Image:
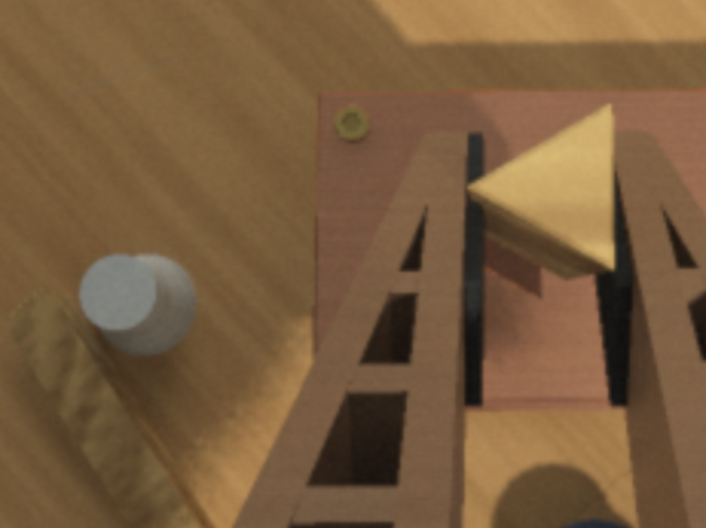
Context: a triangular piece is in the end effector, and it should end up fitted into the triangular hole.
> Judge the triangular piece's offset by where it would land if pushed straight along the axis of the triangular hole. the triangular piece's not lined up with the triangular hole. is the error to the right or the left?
to the right
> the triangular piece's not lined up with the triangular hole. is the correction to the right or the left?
to the left
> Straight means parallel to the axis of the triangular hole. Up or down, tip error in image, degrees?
Up 7°
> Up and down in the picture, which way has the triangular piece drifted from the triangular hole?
Down
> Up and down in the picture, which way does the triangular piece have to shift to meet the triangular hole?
Up
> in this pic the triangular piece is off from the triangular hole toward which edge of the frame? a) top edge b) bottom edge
b
